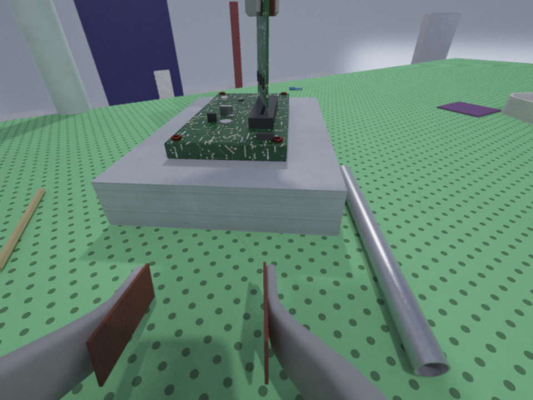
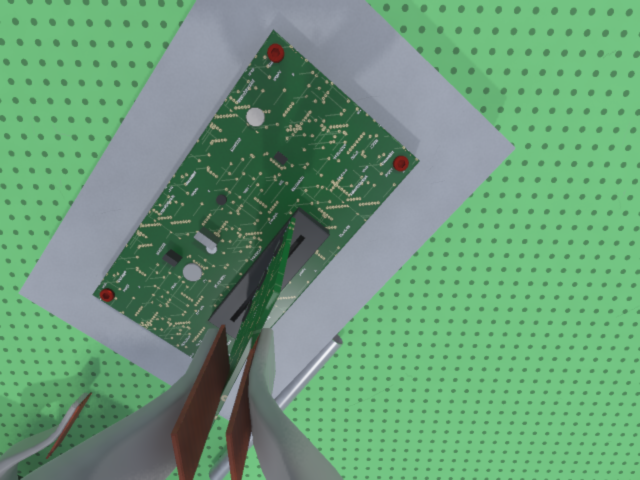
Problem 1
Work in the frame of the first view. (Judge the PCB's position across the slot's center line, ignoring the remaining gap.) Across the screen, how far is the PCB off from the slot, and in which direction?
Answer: 1.7 mm to the left
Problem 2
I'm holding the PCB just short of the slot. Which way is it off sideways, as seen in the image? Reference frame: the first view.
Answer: Left.
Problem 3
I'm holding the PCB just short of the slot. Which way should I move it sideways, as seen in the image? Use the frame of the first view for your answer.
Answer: Right.
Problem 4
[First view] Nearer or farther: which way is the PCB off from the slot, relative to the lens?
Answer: Farther
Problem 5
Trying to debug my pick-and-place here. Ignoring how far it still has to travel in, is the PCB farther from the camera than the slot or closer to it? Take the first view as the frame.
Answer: Farther
